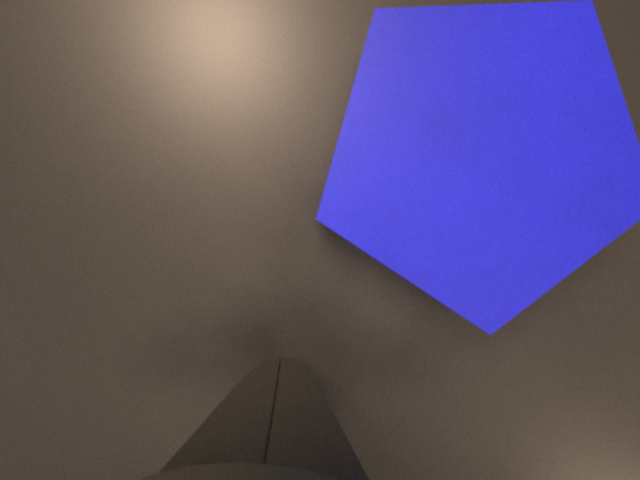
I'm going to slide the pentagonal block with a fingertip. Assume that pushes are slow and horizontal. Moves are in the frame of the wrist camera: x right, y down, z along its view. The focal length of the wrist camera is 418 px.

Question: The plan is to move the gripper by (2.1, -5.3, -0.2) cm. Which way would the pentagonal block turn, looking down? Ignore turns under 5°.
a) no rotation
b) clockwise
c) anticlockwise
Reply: b

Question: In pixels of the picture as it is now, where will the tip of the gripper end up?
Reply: (350, 189)

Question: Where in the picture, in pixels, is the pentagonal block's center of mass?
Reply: (468, 162)

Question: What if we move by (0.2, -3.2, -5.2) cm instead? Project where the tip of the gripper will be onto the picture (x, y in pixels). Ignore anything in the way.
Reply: (264, 272)
